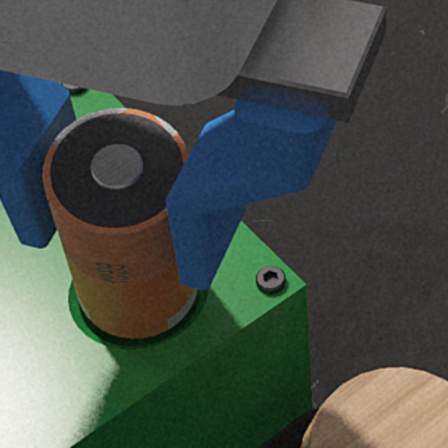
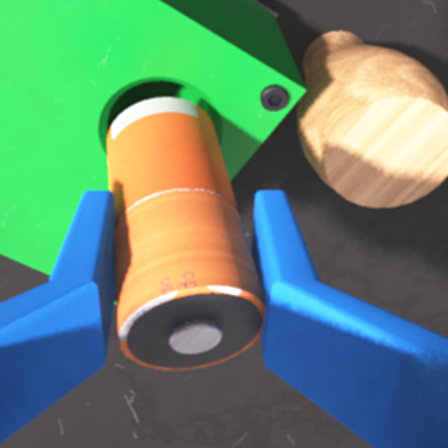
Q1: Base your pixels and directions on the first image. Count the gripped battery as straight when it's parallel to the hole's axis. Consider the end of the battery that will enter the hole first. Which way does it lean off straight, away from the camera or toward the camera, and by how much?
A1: Away from the camera, 13.0°
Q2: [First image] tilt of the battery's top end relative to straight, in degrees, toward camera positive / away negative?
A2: +13.0°
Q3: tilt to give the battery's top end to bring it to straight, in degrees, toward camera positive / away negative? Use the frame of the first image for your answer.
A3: -13.0°
